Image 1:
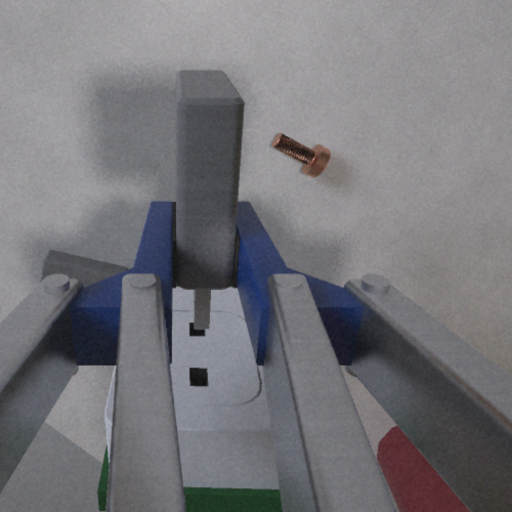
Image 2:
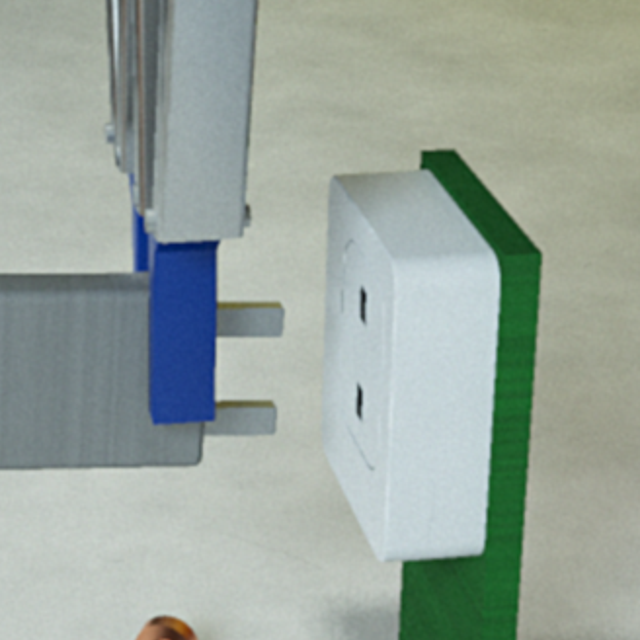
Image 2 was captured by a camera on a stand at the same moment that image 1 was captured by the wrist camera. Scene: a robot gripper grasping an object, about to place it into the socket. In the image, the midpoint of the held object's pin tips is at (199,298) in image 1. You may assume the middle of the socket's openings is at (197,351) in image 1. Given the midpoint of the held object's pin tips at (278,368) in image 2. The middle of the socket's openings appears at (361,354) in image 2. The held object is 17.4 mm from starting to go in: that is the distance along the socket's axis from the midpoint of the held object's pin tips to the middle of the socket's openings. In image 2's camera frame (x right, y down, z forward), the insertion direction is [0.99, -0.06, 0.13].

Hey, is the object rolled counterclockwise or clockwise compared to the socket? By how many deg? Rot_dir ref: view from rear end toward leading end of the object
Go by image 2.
Counterclockwise, 2°
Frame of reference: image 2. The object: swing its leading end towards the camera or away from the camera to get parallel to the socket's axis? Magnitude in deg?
Towards, 1°
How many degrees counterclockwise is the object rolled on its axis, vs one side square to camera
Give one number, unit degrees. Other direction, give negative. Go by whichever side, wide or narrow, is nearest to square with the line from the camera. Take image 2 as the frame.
-23
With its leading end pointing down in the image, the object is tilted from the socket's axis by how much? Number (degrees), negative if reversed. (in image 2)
3
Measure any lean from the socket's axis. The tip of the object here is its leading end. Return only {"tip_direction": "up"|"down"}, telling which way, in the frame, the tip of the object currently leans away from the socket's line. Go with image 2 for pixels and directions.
{"tip_direction": "down"}
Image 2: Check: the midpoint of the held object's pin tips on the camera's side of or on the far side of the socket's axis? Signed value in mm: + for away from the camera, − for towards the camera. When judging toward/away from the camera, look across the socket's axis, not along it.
1
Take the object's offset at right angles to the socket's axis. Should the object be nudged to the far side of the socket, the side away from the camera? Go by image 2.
No
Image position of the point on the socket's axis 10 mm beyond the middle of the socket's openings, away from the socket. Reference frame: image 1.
(198,323)
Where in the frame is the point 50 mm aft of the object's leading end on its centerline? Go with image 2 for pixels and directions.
(38,371)
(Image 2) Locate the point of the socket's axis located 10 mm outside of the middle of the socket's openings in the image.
(314,357)
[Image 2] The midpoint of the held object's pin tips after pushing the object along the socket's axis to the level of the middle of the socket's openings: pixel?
(360,363)
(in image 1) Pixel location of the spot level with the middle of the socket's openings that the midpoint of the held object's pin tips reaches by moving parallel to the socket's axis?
(197,346)
